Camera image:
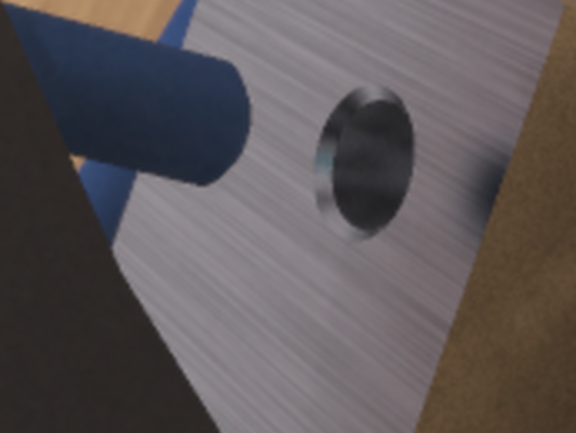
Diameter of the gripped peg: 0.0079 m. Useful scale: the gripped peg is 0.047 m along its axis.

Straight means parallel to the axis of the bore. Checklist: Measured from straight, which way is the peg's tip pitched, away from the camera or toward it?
The tip is pitched 3° toward the camera.
